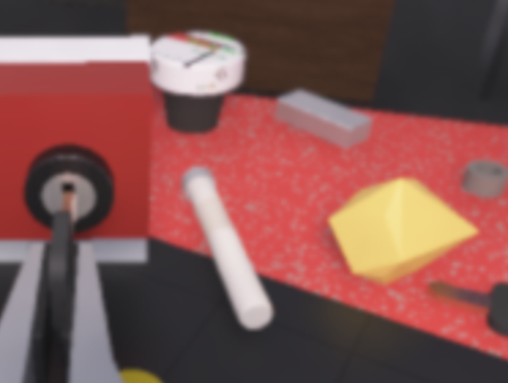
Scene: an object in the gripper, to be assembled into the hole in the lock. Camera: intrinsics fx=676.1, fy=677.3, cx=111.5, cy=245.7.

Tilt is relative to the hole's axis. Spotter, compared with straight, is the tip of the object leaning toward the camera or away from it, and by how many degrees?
Toward the camera, 3°
